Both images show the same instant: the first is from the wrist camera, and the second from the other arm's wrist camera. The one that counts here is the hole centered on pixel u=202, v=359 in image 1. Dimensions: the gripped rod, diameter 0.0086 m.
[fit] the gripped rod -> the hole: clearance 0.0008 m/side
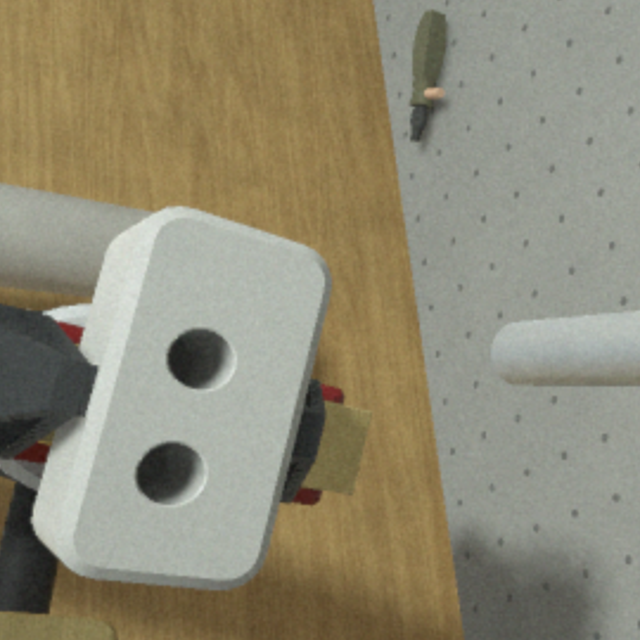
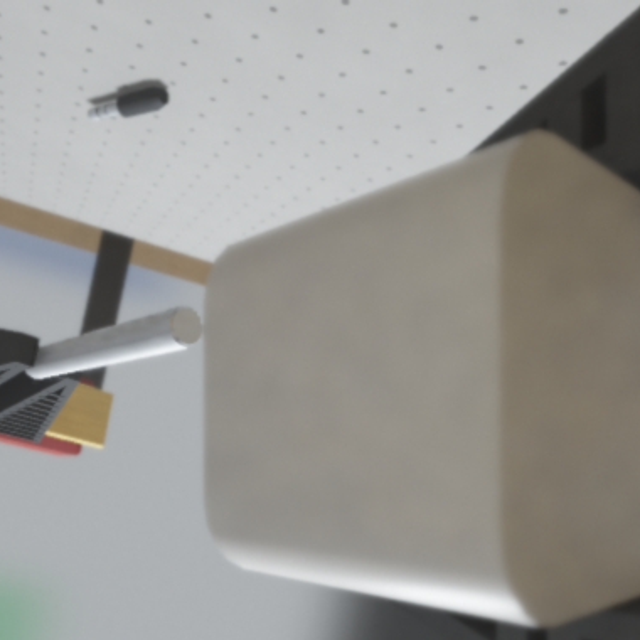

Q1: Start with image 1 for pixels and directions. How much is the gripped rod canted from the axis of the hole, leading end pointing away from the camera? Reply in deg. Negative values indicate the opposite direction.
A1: 0
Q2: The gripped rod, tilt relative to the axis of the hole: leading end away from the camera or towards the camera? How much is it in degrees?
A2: 0°
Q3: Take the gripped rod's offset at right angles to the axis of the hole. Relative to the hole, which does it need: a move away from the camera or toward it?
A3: toward
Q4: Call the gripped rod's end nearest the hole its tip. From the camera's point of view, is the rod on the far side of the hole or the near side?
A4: The far side
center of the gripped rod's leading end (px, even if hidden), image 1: (516, 353)
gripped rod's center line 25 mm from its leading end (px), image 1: (628, 349)
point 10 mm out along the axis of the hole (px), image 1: (218, 358)
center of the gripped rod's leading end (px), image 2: (188, 326)
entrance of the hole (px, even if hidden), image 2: (423, 437)
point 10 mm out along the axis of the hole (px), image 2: (363, 438)
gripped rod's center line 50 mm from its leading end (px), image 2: (76, 353)
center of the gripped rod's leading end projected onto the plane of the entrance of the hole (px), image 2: (448, 261)
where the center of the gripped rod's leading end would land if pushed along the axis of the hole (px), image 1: (347, 361)
